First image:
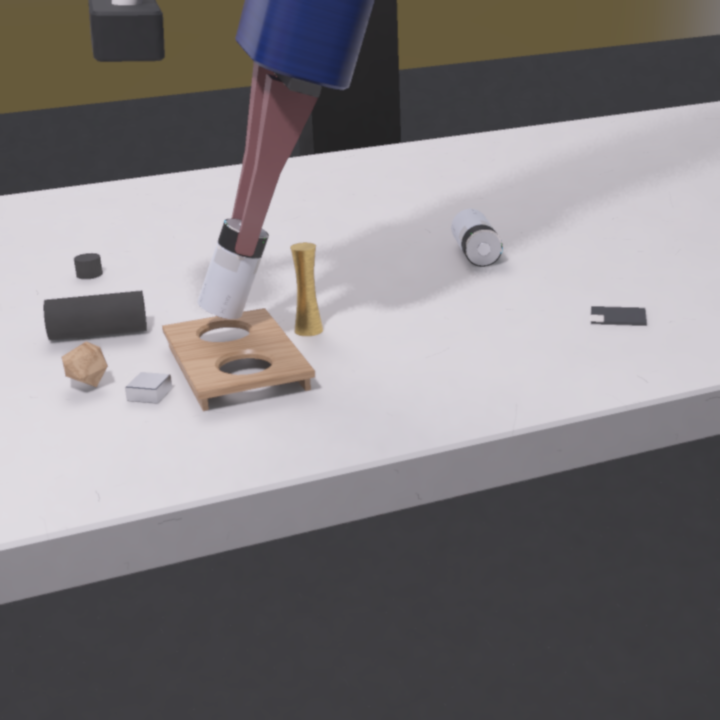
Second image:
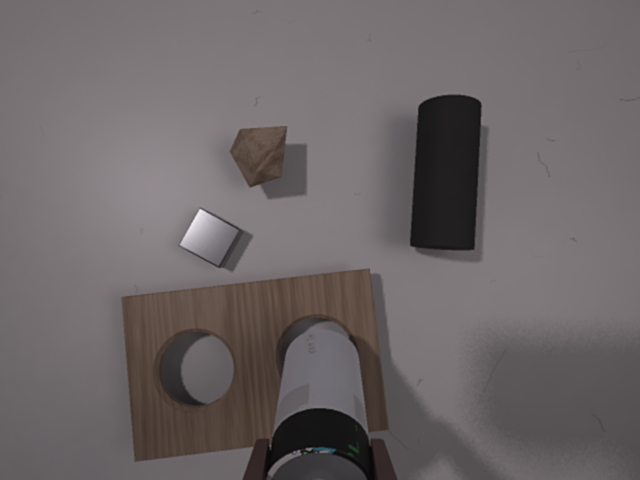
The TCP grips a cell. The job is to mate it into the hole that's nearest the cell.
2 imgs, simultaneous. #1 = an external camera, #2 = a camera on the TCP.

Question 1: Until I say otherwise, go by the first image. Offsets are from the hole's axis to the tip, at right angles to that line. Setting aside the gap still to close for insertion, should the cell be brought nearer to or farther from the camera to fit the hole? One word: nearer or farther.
nearer
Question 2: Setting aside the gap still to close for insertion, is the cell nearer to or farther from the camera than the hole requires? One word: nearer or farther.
farther
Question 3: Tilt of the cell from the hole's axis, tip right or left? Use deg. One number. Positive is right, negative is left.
-23
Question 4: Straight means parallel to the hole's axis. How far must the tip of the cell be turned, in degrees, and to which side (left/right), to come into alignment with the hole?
23 degrees, right
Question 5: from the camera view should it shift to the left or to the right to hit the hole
to the right
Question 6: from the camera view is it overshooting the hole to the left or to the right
to the left
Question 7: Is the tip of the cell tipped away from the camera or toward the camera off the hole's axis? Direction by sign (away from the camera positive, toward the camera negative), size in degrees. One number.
0
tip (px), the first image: [219, 309]
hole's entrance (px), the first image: [224, 330]
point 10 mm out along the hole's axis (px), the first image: [222, 314]
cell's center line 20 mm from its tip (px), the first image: [230, 277]
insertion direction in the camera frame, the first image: [0.04, 0.91, 0.41]
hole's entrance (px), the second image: [316, 356]
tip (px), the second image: [322, 360]
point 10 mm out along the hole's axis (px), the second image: [317, 362]
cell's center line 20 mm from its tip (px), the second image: [321, 400]
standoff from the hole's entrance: 12.8 mm
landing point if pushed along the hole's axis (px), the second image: [321, 352]
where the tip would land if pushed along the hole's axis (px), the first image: [221, 329]
